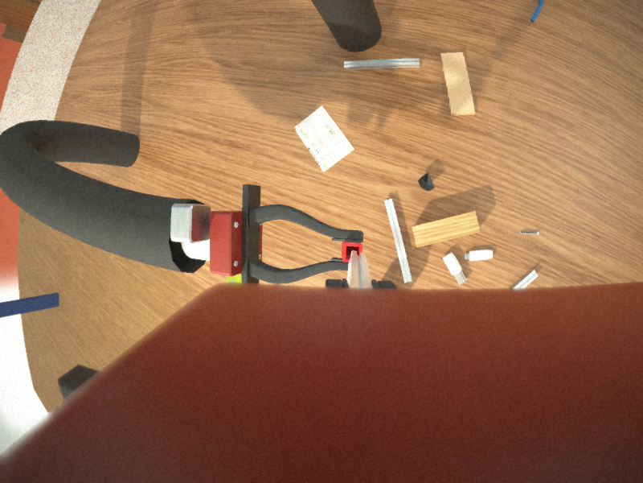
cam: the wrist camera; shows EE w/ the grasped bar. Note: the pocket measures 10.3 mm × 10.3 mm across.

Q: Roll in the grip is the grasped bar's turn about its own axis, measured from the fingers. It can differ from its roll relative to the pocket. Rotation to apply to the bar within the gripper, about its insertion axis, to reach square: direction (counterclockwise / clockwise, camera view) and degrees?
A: counterclockwise, 12°
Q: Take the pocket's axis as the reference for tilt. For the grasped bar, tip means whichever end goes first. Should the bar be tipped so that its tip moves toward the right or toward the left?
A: Its tip should move toward the left.
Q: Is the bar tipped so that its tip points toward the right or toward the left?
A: Its tip points toward the right.
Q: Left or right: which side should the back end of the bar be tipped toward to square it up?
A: Right
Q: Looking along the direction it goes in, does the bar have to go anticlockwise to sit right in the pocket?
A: Yes
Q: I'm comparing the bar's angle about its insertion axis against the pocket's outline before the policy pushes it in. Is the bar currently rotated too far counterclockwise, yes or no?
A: No.
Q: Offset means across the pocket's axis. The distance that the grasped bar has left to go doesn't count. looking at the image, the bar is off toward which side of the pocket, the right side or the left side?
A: the right side
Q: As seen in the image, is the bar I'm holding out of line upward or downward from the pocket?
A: downward
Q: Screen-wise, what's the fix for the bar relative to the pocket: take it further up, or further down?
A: Take it further up on the screen.
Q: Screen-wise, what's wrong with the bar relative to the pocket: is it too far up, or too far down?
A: It's too far down on the screen.
